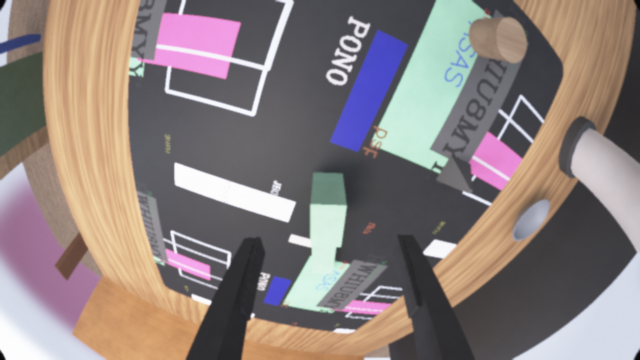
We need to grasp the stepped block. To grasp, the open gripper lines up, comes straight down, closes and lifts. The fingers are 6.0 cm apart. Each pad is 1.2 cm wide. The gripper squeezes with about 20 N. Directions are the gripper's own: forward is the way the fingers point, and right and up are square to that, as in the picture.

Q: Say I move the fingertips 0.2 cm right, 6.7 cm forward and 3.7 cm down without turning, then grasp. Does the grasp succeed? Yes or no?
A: Yes

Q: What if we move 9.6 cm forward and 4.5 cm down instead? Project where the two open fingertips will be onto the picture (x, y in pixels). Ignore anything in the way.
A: (294, 197) and (361, 196)

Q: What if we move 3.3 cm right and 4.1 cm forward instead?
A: (333, 191) and (428, 188)

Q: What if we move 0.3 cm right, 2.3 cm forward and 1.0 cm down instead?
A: (279, 225) and (386, 223)

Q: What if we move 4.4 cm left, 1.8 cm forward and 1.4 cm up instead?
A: (189, 196) and (297, 196)

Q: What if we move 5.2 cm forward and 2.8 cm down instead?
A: (286, 215) and (370, 213)

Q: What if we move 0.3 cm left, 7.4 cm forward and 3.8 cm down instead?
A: (287, 206) and (360, 205)

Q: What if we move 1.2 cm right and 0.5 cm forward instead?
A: (289, 237) and (414, 232)
